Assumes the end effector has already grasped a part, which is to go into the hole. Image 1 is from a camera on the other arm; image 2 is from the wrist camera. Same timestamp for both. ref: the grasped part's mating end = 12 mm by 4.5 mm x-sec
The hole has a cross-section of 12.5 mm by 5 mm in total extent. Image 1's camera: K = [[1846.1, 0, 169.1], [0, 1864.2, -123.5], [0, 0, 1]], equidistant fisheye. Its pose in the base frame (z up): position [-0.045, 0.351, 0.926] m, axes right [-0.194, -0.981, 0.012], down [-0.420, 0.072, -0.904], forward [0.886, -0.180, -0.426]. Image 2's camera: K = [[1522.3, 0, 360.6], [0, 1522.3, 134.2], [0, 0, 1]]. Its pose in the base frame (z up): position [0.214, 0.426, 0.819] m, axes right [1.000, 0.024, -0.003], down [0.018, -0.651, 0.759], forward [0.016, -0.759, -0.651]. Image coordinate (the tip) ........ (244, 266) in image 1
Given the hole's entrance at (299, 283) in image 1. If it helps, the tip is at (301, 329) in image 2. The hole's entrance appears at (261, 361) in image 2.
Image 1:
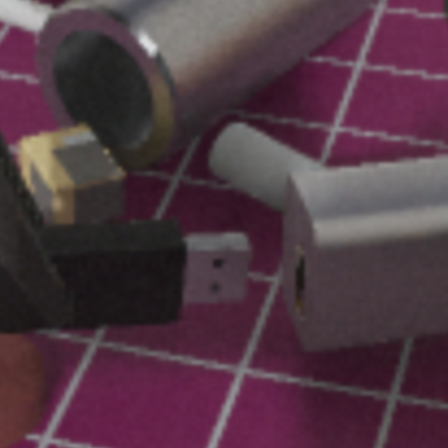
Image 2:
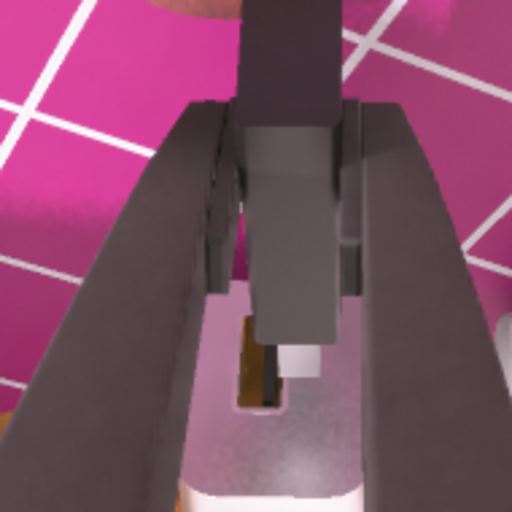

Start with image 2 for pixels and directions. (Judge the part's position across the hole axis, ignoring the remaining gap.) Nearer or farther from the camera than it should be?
nearer
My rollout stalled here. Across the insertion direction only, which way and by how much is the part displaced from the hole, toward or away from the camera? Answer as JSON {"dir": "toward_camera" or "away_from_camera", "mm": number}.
{"dir": "toward_camera", "mm": 2}
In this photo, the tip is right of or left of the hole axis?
Right
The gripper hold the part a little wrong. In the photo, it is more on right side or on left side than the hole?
Right side
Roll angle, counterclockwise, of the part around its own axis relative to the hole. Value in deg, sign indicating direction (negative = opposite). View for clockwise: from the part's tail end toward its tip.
0
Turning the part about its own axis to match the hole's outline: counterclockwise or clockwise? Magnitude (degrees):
0 deg
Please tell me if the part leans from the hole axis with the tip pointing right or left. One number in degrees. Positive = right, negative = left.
1
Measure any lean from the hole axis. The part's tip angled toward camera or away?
away
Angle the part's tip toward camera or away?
toward
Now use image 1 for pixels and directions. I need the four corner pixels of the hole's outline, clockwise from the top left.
(298, 246), (305, 263), (301, 319), (294, 302)
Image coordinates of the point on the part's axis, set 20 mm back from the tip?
(134, 273)
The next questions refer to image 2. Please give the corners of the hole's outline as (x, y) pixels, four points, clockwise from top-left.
(242, 315), (285, 316), (281, 409), (237, 408)
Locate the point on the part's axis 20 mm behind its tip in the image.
(297, 230)
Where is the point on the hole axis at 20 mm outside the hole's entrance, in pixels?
(256, 259)
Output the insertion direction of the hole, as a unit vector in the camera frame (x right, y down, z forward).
[-0.02, 0.65, 0.76]
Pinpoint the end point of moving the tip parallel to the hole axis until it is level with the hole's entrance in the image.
(301, 373)
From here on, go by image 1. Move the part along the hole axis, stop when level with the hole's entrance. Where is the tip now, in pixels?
(293, 260)
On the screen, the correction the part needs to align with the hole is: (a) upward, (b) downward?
(b) downward
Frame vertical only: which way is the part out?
Toward the top
